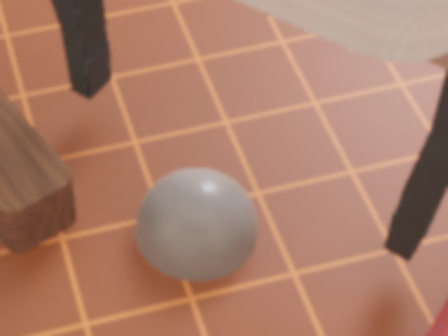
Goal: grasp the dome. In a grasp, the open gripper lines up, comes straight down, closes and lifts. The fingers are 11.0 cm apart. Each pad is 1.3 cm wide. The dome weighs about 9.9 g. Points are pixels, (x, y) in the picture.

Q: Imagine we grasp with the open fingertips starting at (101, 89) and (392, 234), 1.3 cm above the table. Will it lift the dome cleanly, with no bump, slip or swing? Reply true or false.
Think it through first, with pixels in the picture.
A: Way in: clear.
Between the pads: nothing. They close 0.2 cm to the side of it.
Answer: false
